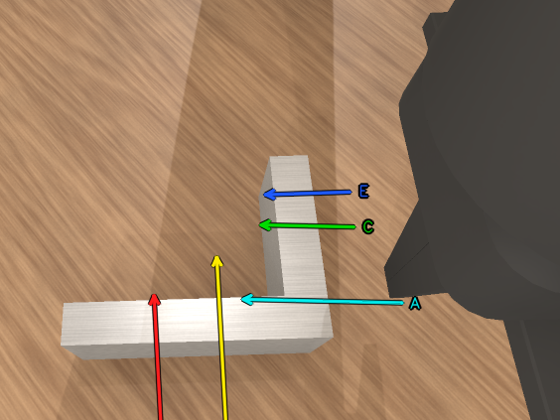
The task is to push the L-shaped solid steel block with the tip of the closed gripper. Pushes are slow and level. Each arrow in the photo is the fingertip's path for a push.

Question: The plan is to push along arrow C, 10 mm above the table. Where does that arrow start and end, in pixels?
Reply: From (354, 227) to (261, 224)

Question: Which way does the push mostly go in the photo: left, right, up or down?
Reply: left

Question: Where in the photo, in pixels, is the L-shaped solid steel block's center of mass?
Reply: (232, 293)

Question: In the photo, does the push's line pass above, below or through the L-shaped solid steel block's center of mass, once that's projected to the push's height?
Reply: Above it

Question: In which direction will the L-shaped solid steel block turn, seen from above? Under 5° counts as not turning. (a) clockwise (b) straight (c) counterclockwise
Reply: c
